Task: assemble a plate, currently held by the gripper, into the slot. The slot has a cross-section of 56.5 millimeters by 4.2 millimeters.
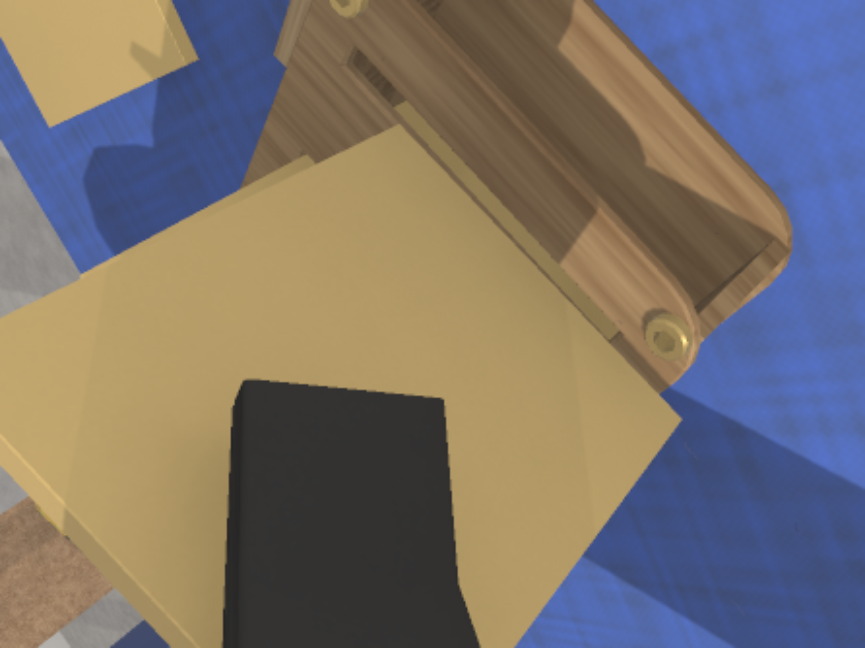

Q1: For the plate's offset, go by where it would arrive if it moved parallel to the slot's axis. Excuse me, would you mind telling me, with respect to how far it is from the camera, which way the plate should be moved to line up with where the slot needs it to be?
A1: Farther from the camera

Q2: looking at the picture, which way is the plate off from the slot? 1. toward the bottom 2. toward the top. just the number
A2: 1

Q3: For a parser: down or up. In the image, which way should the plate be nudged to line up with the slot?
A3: up

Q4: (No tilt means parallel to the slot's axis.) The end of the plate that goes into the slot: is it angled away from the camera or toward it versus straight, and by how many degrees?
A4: Away from the camera, 10°

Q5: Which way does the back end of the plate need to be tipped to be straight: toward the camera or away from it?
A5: The back end needs to be tipped away from the camera.
